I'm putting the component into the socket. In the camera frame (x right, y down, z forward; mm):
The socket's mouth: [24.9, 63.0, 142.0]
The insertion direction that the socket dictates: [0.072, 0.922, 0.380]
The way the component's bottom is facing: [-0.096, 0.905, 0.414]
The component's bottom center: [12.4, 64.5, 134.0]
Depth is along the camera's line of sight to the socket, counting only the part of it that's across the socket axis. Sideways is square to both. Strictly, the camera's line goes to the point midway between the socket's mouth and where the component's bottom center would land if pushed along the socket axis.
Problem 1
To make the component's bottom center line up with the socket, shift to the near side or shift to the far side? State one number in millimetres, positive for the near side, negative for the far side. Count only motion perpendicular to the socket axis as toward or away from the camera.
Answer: -9.2

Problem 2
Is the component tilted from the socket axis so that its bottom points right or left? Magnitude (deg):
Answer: 10 degrees left

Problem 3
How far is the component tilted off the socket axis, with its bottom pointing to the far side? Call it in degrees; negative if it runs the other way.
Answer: +1

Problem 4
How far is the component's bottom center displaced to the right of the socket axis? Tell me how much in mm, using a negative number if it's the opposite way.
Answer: -11.5
